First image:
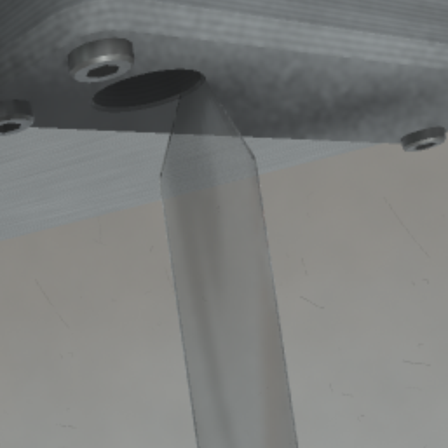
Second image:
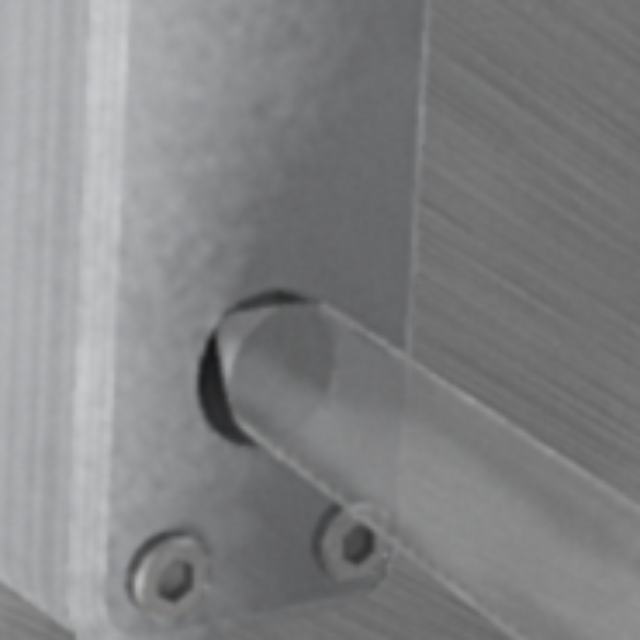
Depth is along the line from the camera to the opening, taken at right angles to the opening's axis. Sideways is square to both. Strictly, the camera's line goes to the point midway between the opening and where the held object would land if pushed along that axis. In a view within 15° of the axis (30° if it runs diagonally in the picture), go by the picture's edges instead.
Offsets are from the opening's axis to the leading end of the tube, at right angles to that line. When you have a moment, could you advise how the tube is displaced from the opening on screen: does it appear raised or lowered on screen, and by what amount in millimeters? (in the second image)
Raised, 1.2 mm
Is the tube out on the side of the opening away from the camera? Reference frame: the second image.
No
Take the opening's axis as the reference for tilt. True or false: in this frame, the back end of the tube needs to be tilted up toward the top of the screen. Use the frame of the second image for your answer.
True
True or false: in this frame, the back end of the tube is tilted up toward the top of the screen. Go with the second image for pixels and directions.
False
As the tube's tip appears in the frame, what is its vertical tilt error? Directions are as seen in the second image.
Tip tilted up
